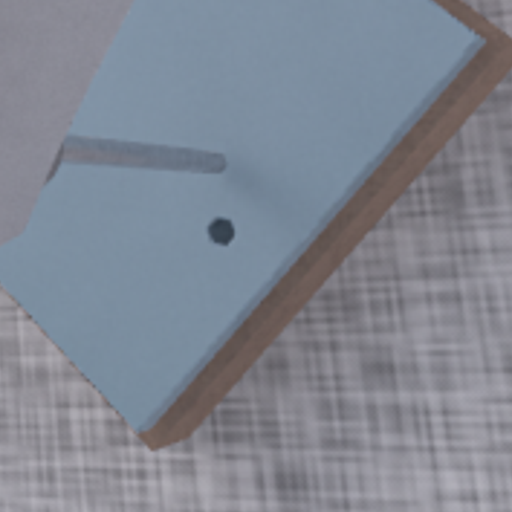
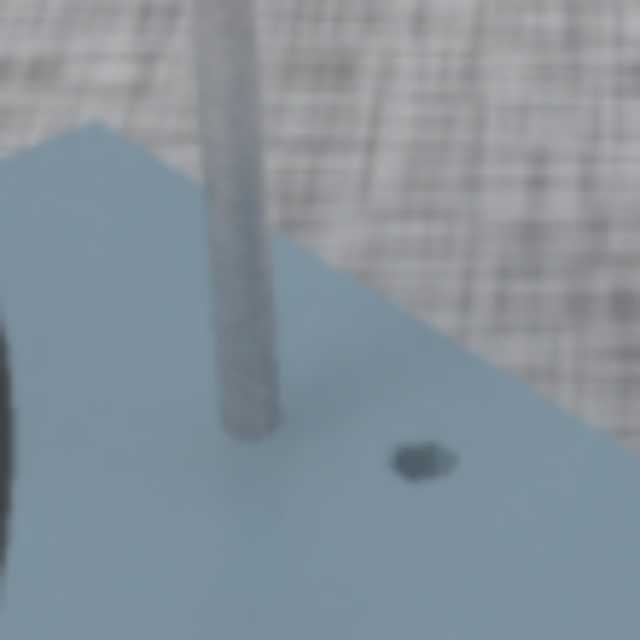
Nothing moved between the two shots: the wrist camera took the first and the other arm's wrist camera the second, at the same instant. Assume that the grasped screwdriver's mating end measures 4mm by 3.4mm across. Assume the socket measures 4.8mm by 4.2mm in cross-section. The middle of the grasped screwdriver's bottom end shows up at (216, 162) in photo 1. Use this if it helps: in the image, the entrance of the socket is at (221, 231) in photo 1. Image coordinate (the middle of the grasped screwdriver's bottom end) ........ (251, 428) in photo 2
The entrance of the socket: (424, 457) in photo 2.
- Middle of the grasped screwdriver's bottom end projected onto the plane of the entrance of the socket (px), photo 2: (252, 449)
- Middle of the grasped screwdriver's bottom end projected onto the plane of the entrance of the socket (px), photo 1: (220, 163)
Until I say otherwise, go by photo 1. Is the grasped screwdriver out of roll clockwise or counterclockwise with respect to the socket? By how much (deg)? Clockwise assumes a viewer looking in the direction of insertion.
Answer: Hard to tell from this view: somewhere between 23° clockwise and 7° counterclockwise. I'd look again from closer, or from another side.
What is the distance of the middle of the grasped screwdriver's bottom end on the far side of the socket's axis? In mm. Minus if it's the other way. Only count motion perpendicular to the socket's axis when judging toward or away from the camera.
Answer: 0.1
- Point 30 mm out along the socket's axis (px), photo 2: (410, 69)
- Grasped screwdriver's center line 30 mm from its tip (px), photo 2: (225, 36)
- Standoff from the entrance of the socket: 1.7 mm
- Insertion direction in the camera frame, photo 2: [-0.07, 0.86, 0.50]
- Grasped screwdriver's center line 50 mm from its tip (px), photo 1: (99, 151)
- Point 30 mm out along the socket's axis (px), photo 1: (156, 233)
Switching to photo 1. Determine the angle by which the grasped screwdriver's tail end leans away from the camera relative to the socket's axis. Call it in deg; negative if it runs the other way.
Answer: 0
